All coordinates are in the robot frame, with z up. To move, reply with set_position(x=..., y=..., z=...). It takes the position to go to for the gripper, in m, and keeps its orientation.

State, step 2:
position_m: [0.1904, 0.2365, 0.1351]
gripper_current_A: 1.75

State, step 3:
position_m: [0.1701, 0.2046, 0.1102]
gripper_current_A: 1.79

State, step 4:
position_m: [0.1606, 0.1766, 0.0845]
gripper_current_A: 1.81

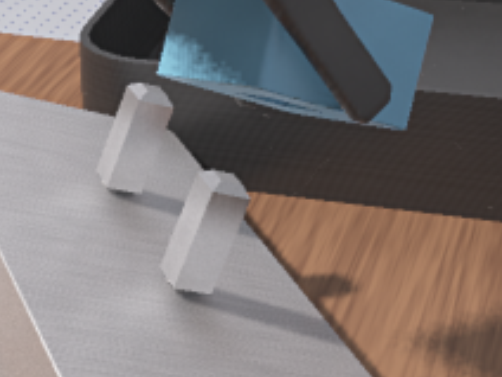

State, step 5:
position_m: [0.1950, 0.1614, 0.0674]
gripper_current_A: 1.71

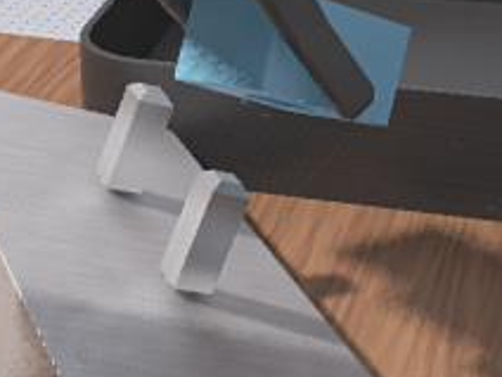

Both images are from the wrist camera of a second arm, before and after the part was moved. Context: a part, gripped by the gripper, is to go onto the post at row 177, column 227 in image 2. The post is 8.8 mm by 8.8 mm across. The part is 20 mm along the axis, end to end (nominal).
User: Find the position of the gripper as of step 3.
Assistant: [0.1701, 0.2046, 0.1102]
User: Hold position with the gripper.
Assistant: set_position(x=0.1950, y=0.1614, z=0.0674)
